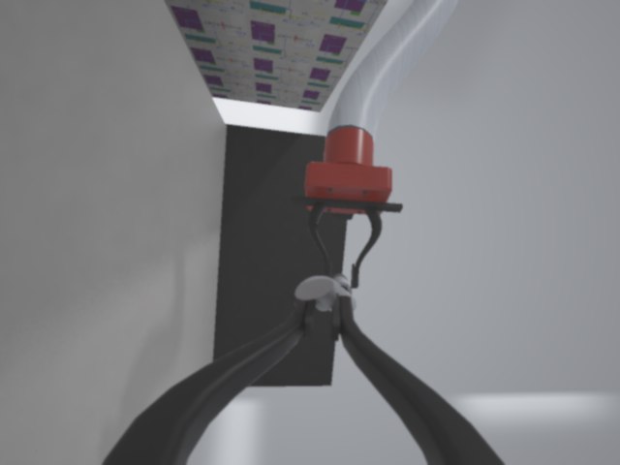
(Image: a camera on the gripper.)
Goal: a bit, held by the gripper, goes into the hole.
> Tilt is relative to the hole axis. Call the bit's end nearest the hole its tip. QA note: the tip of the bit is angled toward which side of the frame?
Right
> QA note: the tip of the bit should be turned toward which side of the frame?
Left
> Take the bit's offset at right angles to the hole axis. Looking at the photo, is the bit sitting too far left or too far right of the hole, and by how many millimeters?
Too far right, 3.0 mm
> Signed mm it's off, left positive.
-3.0 mm
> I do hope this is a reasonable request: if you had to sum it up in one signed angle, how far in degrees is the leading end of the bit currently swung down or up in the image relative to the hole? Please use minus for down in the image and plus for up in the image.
-15.1°
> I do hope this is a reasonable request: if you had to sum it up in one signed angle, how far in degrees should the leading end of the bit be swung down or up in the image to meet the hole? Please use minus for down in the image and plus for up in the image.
+15.1°
